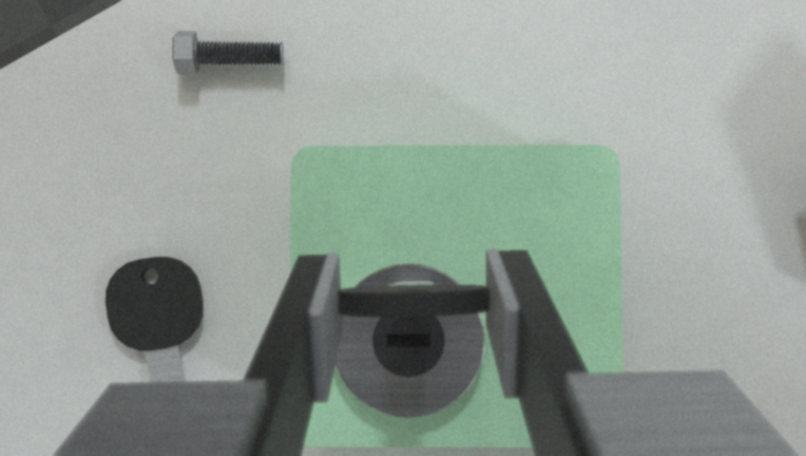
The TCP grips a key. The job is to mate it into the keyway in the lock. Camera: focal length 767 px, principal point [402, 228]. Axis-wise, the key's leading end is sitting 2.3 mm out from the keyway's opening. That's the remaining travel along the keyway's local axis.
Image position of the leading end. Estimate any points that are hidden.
[408, 287]

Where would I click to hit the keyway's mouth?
[408, 340]

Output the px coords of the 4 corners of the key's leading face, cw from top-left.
[402, 281], [414, 281], [415, 292], [402, 293]

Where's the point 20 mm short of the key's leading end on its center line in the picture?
[410, 292]

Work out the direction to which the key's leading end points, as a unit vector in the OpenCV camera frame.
[-0.01, 0.03, 1.00]

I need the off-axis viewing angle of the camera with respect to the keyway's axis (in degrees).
6

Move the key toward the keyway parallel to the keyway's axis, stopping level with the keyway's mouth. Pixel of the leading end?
[408, 286]

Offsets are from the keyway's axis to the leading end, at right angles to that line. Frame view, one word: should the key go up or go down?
down

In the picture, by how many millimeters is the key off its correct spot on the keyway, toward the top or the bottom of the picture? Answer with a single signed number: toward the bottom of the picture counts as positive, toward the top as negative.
-10.8 mm

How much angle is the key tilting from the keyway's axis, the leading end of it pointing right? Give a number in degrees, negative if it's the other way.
-1

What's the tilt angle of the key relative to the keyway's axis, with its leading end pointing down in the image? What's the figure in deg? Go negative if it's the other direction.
-1
